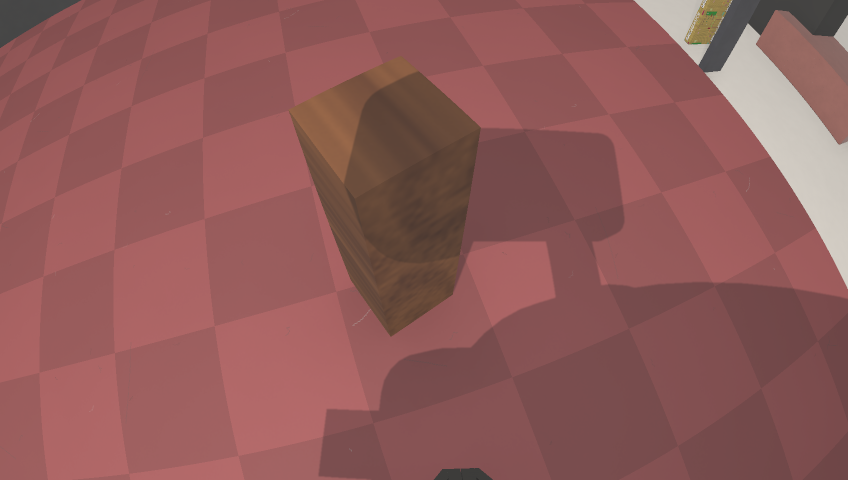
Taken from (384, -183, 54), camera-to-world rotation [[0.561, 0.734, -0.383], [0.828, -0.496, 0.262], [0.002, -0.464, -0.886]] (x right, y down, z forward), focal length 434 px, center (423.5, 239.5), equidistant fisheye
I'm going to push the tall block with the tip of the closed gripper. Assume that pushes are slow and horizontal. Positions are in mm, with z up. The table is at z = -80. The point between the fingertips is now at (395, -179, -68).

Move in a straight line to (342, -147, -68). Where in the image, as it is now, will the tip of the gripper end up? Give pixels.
(444, 266)

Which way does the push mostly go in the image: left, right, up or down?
up

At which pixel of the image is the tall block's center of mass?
(393, 228)

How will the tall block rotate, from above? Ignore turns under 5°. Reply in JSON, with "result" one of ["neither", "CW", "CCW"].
{"result": "CCW"}

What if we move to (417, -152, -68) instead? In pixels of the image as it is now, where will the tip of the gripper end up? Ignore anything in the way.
(583, 474)
